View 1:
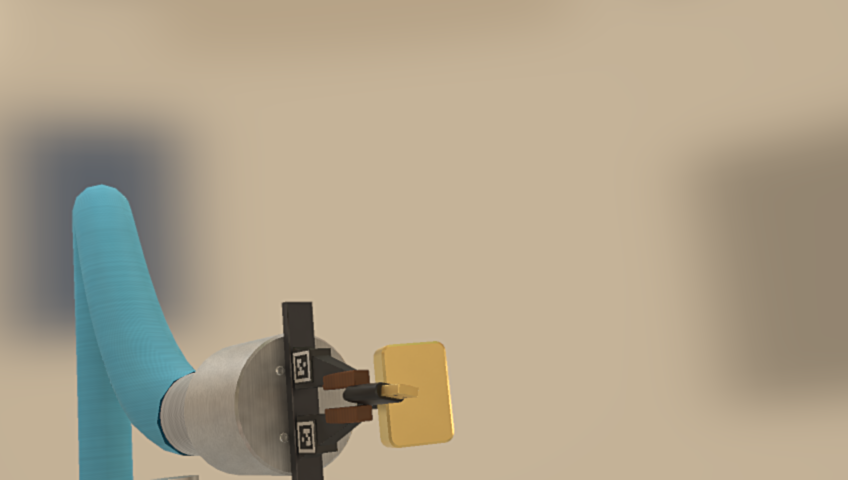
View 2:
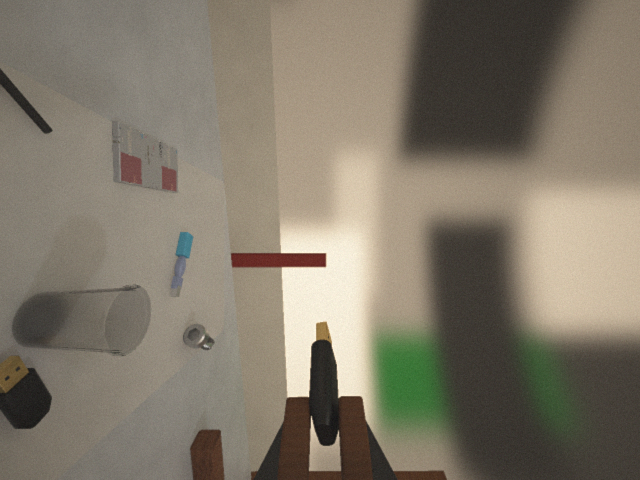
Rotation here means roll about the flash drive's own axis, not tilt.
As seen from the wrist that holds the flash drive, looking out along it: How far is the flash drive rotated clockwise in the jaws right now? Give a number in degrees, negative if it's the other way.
-11
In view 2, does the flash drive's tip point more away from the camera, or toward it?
away
